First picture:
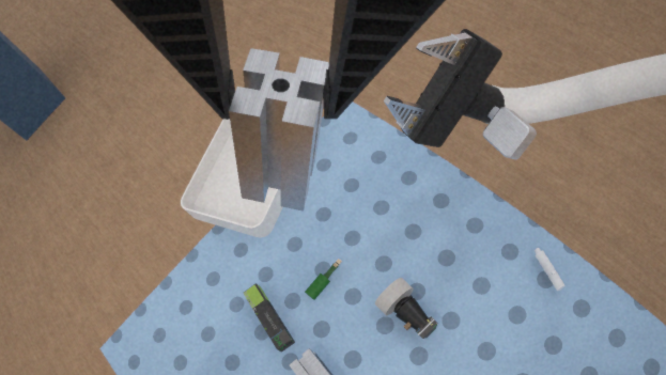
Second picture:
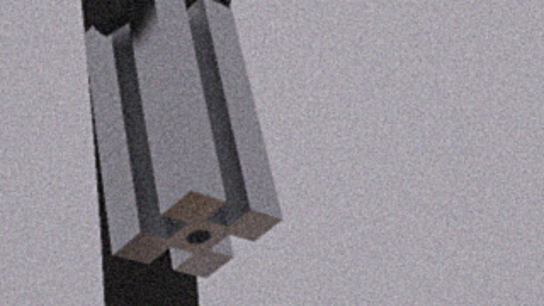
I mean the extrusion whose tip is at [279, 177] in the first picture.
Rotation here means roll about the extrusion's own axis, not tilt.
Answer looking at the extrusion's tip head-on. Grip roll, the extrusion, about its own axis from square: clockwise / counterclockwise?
counterclockwise

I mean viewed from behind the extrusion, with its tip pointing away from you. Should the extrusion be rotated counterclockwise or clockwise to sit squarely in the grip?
counterclockwise

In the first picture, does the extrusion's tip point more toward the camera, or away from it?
away
